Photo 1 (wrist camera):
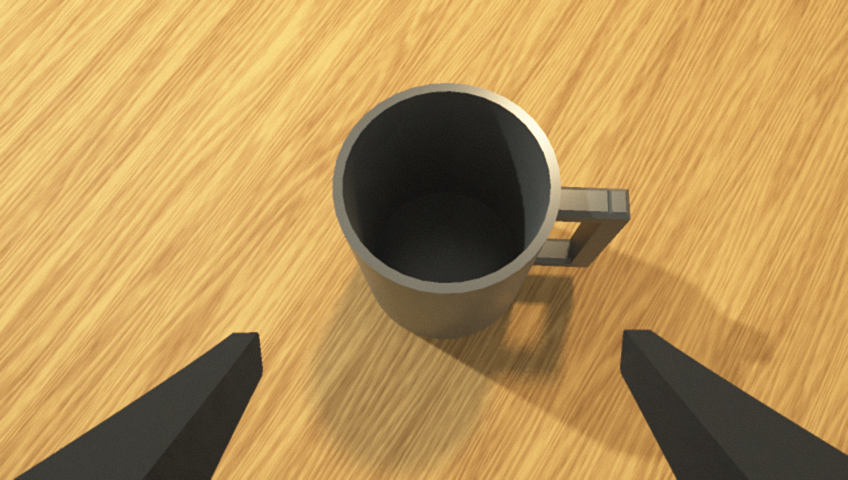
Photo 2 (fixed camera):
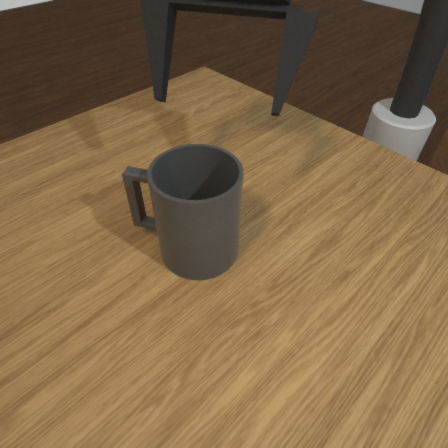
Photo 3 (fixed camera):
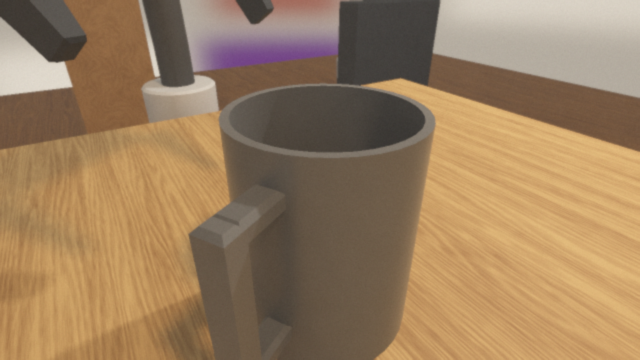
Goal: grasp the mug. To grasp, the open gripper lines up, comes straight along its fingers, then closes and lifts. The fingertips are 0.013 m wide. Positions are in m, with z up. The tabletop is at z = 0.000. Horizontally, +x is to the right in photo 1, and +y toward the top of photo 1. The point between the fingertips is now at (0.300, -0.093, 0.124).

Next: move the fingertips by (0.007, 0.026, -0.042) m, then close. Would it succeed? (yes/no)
no

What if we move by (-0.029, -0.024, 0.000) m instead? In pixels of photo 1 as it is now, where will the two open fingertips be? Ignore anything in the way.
(145, 442) and (519, 441)

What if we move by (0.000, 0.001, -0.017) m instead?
(278, 354) and (603, 352)

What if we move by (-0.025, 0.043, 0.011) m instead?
(175, 195) and (526, 190)

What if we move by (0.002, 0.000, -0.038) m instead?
(300, 366) and (595, 364)
